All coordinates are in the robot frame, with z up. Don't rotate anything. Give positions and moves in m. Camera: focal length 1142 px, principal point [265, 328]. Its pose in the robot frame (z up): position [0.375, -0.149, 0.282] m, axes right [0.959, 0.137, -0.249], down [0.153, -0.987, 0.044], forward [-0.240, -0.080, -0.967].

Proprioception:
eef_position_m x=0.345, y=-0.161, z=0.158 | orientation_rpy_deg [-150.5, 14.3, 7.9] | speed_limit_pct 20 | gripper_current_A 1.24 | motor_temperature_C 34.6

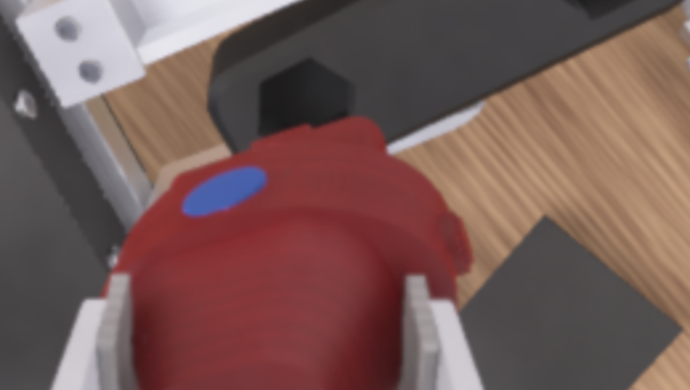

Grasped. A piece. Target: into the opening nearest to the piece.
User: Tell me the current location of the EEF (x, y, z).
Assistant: x=0.345, y=-0.161, z=0.158

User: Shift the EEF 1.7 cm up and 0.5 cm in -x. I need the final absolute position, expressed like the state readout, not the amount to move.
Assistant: x=0.340, y=-0.161, z=0.175
